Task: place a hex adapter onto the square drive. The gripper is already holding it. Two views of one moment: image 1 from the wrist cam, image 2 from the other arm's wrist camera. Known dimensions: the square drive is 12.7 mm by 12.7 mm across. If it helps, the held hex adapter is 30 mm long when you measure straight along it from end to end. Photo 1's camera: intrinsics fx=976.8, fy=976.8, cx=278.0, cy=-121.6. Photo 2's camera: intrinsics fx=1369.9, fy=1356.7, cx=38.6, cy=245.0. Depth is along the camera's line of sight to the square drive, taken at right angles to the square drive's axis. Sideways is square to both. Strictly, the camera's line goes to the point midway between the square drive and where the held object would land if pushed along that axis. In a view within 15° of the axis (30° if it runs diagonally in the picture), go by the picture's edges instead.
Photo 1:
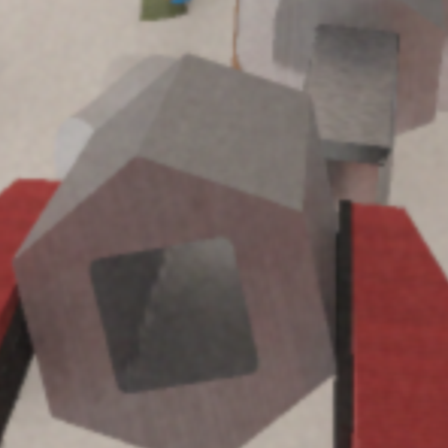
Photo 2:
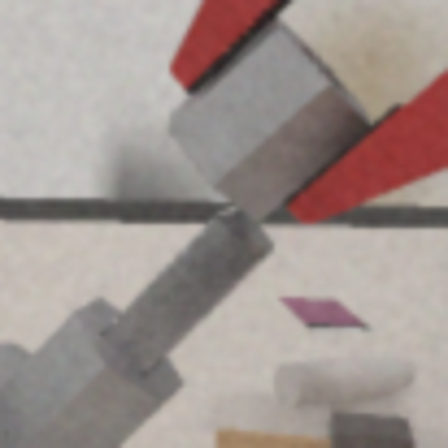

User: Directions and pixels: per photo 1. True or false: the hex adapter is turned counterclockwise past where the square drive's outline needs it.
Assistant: True

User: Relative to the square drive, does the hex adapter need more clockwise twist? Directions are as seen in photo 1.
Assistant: Yes.

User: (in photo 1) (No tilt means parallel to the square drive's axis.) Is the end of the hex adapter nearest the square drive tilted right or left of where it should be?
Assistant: left

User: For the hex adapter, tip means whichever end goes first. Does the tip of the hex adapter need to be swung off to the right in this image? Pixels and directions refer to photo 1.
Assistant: Yes.

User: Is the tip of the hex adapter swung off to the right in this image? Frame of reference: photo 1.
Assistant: No.

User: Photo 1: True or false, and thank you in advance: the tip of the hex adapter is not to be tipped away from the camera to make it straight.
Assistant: True

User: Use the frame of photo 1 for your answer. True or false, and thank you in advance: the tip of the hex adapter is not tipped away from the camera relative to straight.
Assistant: False

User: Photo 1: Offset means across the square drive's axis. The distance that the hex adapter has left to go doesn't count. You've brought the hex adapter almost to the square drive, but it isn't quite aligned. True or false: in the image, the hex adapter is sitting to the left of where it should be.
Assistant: True
